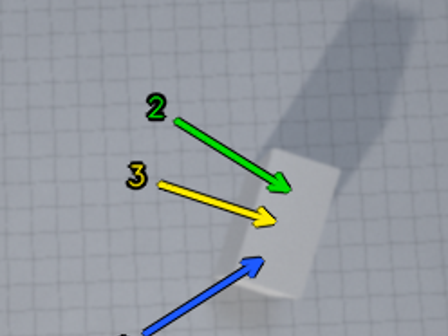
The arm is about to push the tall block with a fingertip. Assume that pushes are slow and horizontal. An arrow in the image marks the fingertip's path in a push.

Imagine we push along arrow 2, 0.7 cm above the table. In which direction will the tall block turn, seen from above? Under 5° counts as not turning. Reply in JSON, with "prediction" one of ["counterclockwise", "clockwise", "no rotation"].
{"prediction": "clockwise"}

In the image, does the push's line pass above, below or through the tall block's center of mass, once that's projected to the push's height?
Above it

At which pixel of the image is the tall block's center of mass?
[270, 228]

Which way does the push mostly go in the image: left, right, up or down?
right
